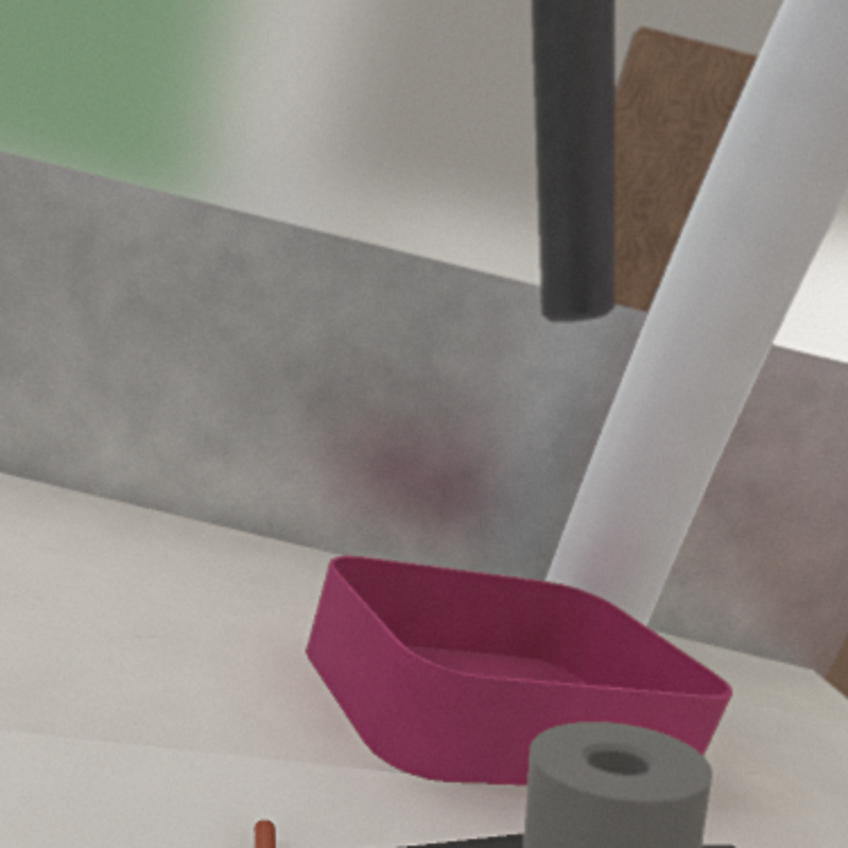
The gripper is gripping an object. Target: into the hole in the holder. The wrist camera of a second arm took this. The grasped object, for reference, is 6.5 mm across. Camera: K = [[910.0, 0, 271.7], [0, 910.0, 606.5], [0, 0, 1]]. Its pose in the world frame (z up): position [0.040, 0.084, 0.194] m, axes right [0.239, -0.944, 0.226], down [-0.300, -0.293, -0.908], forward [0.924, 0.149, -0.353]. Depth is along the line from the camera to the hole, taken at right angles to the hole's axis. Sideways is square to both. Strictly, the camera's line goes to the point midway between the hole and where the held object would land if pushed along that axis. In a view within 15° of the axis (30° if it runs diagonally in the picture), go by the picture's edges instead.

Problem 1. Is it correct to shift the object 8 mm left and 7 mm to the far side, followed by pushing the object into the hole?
Not yet. That move goes the wrong way. Swing the object's back end 5.0° right and 8.1° to the far side, pivoting on its leading end. Move the object 8 mm right and 7 mm to the far side. Then push it straight in.

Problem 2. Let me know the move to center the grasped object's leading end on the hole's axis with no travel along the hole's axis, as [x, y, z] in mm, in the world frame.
[6.6, -8.2, 2.2]

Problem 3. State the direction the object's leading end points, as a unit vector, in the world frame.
[0.13, -0.35, -0.93]

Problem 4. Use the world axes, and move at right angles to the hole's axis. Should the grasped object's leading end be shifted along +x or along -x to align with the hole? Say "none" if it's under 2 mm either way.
+x
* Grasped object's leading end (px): (578, 317)
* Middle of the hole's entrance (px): (618, 758)
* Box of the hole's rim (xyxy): [587, 745, 650, 772]
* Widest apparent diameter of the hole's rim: 64 px
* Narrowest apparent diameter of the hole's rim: 26 px
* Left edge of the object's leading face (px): (549, 320)
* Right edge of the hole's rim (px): (650, 762)
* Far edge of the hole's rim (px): (618, 745)
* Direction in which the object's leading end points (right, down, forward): [0.15, 0.91, 0.40]
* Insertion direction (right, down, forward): [0.02, 0.95, 0.30]
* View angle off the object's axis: 81.8°
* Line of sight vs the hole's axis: 64.3°
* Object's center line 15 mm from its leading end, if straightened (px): (591, 137)
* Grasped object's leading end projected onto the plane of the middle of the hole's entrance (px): (542, 778)
